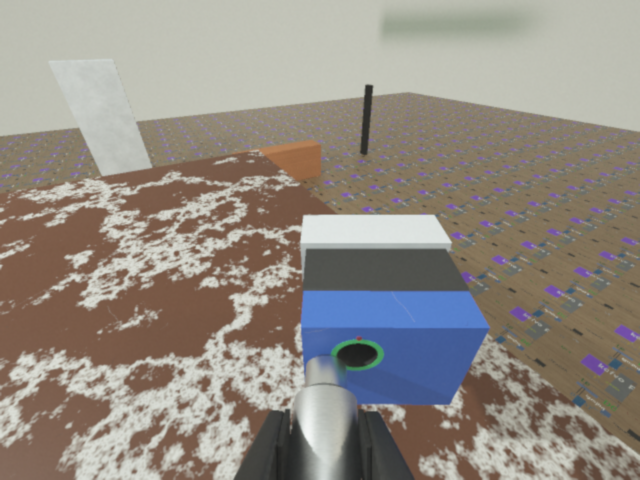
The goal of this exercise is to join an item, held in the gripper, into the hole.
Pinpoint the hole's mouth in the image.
(357, 355)
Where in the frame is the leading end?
(326, 361)
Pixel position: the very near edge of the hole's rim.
(357, 343)
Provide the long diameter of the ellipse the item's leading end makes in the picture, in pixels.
28 px
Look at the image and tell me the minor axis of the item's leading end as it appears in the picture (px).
16 px
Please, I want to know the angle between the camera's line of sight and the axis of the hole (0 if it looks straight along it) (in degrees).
57 degrees
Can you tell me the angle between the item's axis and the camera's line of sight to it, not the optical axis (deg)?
59 degrees
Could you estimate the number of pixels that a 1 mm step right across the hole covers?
2.7
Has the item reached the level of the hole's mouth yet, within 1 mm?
yes
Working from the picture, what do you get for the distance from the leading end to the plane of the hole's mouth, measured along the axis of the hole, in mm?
0.3 mm
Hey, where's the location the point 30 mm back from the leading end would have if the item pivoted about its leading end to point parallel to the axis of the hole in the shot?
(327, 458)
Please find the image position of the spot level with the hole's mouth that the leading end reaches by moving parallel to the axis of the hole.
(326, 361)
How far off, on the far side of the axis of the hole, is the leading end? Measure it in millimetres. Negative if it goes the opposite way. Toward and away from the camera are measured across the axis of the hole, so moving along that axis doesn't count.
2.8
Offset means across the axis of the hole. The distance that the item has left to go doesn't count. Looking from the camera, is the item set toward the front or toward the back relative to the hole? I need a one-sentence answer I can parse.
It is set toward the back.
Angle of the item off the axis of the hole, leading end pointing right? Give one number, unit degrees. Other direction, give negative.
2
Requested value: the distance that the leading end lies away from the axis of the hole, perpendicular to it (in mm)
11.7 mm
